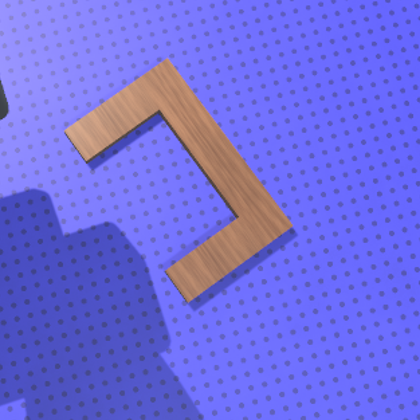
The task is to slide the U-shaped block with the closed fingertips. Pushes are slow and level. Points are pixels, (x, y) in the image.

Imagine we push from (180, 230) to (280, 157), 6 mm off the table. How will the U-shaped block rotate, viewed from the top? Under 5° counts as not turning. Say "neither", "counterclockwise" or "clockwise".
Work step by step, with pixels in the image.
In the image, it goes mostly right.
The center of mass is at (189, 170).
The push's line passes below the center of mass.
Pushing right, below the center of mass, turns it counterclockwise.
Answer: counterclockwise
